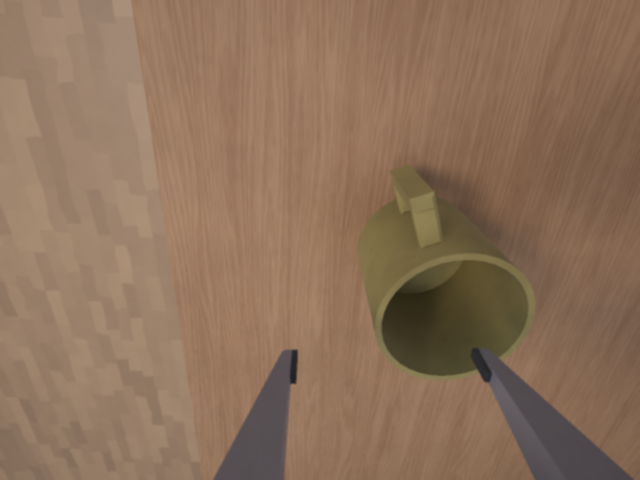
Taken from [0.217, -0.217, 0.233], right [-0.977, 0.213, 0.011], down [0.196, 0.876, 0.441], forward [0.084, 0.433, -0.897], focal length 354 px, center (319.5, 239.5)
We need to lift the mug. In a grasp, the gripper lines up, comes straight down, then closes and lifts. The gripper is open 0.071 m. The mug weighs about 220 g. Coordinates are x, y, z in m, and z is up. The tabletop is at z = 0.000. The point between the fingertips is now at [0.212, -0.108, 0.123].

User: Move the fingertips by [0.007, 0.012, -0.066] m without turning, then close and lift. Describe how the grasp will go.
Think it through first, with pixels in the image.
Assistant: Open fingertips: [296, 288] and [415, 288]
Their height above the table: 0.057 m
Way in: clear.
The fingers overlap it by 0.029 m from their tips.
Width at the pads: 0.003 m
Once gripped, the pads press on it head-on.
Weight: about 220 g
Center of mass: [425, 265], 0.038 m horizontally from the middle of where it's gripped
The pads can hold that.
Answer: It's held firmly, and lifts cleanly.

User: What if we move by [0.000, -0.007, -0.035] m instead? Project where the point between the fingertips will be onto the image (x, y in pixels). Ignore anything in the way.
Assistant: [370, 289]

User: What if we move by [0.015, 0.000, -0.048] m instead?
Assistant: [341, 292]

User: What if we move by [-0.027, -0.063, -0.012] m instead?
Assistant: [431, 184]

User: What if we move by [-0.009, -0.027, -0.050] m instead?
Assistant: [377, 237]

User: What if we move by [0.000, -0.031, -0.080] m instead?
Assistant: [352, 211]

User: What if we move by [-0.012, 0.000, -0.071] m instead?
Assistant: [383, 260]

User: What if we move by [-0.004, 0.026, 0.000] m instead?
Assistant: [401, 393]

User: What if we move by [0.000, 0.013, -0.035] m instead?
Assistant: [375, 320]
